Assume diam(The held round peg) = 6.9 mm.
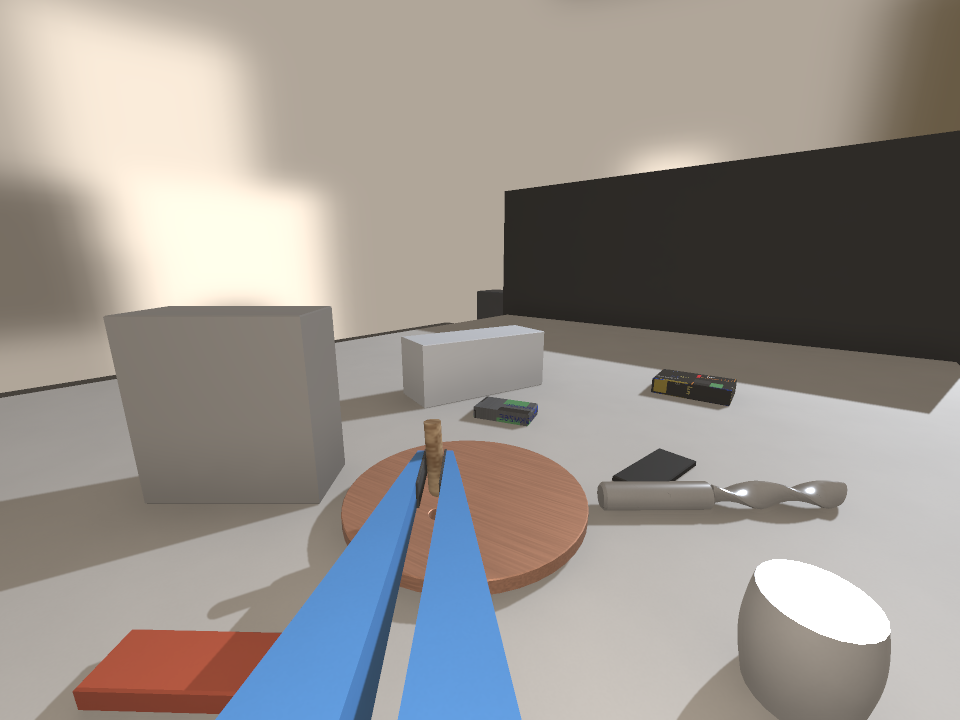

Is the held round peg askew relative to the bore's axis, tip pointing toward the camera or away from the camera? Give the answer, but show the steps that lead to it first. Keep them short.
If it were straight, the held round peg would be seen about 58° from end-on
It's seen about 62° from end-on
Its upper end leans 62 - 58 = 4° away from the camera, so its tip points toward the camera
Answer: Toward
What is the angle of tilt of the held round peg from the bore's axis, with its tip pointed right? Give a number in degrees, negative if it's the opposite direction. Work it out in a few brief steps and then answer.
Tip at [437, 495]
30 mm back along its center line: [432, 426]
If it were straight, that would be at [435, 428]
The difference has a component of 3.1 px left
At about 2.51 px/mm, that's 3.1 / 2.51 = 1.2 mm
Its upper end leans asin(1.2 / 30) = 2° that way, so its tip points right
Answer: 2
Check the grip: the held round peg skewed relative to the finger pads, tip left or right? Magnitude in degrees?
3° right
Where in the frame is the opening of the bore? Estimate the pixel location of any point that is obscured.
[438, 513]
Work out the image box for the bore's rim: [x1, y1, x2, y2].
[428, 507, 448, 519]
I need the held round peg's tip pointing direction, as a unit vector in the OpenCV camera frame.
[0.05, 0.98, 0.17]
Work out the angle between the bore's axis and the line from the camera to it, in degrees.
56
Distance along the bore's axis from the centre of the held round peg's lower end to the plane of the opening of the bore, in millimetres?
8.7 mm
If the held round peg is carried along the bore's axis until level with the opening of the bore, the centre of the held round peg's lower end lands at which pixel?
[437, 514]
